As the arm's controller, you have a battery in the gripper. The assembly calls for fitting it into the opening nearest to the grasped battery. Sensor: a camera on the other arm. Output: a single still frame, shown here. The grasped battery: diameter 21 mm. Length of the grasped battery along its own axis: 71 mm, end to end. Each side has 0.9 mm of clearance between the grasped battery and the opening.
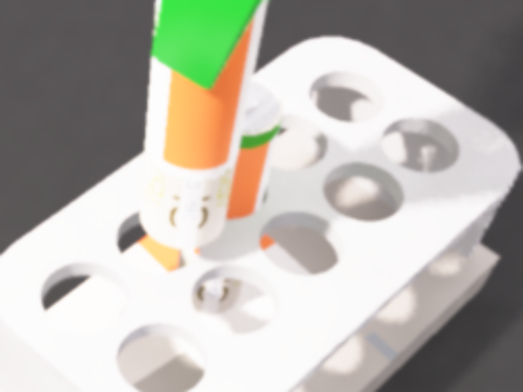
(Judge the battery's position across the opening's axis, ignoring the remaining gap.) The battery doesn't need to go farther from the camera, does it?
Yes, it does.
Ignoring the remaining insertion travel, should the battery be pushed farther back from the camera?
Yes.
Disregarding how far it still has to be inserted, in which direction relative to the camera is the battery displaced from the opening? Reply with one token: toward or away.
toward
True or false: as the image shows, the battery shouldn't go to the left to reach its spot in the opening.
False
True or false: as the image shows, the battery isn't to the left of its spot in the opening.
True
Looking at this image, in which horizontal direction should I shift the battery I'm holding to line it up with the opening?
To the left.
